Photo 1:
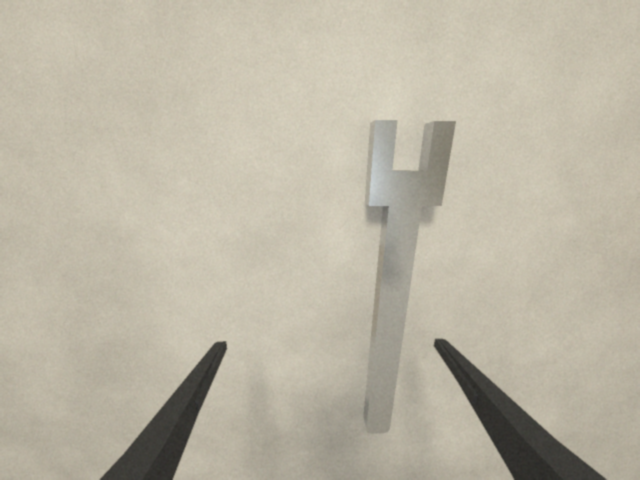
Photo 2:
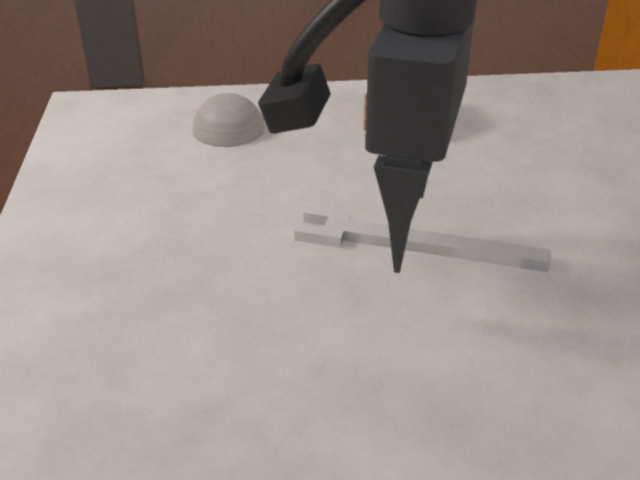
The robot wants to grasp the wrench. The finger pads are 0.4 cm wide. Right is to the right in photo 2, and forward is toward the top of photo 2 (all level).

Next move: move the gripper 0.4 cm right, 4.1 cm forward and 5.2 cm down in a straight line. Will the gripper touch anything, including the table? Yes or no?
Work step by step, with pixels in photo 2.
Path of the gripper's tip: [409, 231] to [405, 256]
Height above the table: 3.7 cm to -1.5 cm
After 4.7 cm, a finger hits the table at [418, 217].
Answer: Yes
